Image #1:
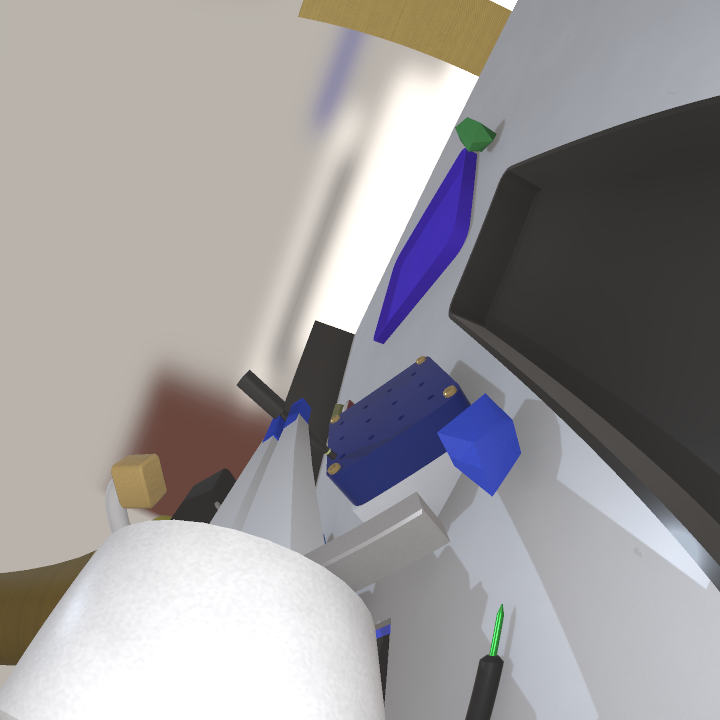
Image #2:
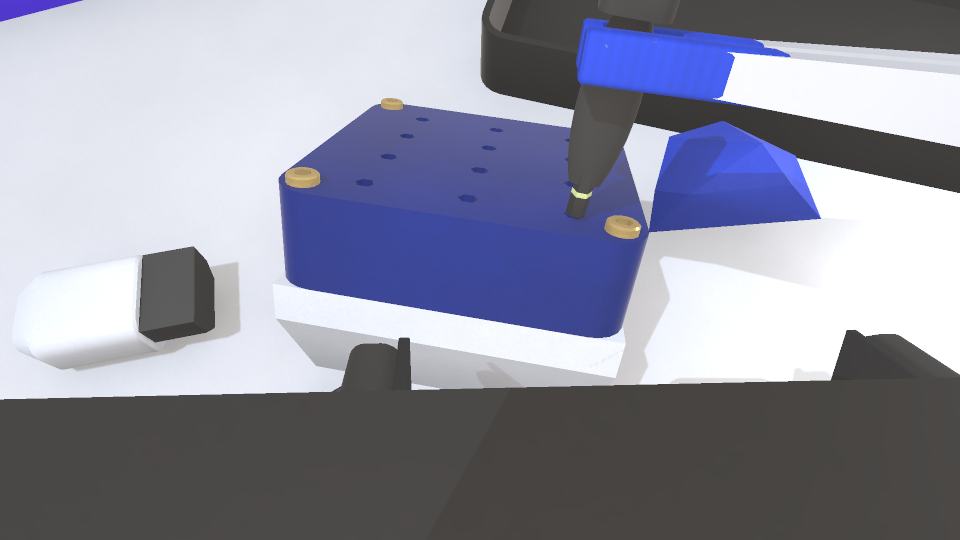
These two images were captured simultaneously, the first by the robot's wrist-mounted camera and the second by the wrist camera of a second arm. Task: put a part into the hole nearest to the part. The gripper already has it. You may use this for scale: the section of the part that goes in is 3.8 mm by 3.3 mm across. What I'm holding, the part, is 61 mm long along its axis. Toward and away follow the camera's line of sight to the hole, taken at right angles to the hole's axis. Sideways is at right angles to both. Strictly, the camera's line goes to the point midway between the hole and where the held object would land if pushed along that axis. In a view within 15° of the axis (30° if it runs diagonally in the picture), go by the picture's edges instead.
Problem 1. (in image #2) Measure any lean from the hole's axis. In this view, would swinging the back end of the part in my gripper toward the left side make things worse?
No

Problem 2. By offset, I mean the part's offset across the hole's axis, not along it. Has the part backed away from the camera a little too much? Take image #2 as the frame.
No

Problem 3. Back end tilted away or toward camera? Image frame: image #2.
toward

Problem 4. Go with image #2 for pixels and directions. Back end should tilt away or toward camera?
away
